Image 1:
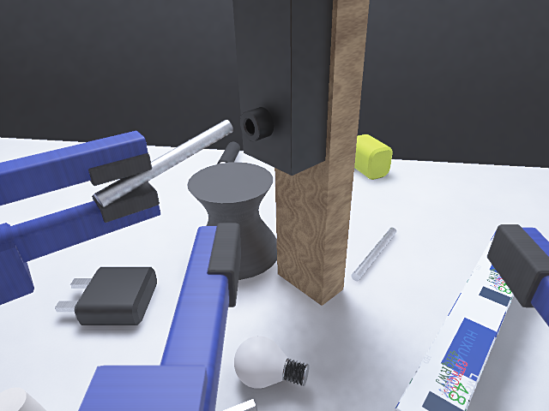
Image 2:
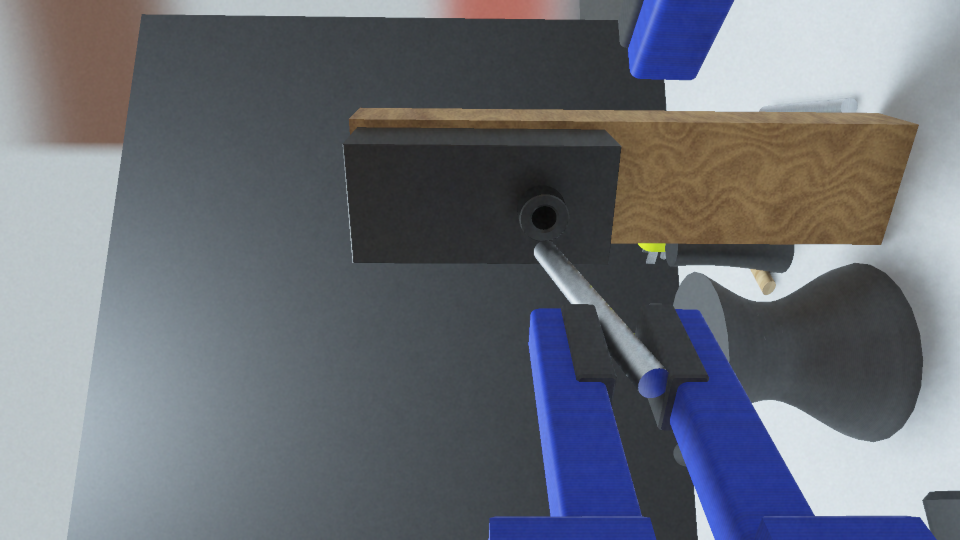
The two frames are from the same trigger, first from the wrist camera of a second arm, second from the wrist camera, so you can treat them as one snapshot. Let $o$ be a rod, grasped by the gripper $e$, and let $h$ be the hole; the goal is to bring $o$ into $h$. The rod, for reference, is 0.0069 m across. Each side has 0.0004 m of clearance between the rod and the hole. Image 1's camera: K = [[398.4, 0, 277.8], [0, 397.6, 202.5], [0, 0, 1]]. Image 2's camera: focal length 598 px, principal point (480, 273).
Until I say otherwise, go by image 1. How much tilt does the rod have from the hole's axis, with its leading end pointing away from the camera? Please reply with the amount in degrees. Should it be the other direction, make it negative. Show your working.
If it were straight, the rod would be seen about 58° from end-on
It's seen about 62° from end-on
Its back end leans 62 - 58 = 4° farther from the camera, so its leading end points closer to the camera
Answer: -4

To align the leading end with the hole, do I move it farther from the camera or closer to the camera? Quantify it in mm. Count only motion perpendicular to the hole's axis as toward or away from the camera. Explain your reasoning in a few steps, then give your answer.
Image 1: leading end at (228, 126), hole at (249, 126)
Image 2: leading end at (544, 250), hole at (544, 218)
Let g be the gap along the axis, d the offset away from image 1's camera, and s the offset downward in image 1
s ≈ -3.4 mm
In image 1 it looks 9.6 mm out along the axis: 0.82 g + 0.57 d + 0.01 s = 9.6
In image 2 it looks 9.2 mm out along the axis: 0.35 g + 0.93 d - 0.08 s = 9.2
Solving: g = 6.9 mm, d = 7.0 mm
Answer: Closer, 7.0 mm

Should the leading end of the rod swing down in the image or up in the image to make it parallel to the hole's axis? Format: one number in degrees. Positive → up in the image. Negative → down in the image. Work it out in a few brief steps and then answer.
Leading end at (228, 126)
50 mm back along its center line: (142, 175)
If it were straight, that would be at (134, 156)
The difference has a component of 21.2 px down in the image
At about 2.33 px/mm, that's 21.2 / 2.33 = 9.1 mm
Its back end leans asin(9.1 / 50) = 10° that way, so its leading end points up in the image
Answer: -10

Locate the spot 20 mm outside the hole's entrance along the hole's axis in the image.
(216, 137)

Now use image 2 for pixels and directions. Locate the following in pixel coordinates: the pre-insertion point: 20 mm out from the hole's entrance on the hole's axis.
(552, 243)

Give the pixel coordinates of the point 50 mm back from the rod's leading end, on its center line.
(611, 331)

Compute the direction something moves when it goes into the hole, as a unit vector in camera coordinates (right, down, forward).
[-0.01, -0.42, 0.91]

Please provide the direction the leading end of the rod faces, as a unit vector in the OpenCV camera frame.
[-0.21, -0.40, 0.89]

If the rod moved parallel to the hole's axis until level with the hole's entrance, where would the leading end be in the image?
(542, 242)

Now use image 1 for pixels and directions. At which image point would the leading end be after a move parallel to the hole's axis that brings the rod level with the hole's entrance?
(239, 122)

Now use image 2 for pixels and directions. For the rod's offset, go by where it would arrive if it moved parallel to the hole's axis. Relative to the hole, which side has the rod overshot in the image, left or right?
Left

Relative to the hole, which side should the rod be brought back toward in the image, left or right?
Right
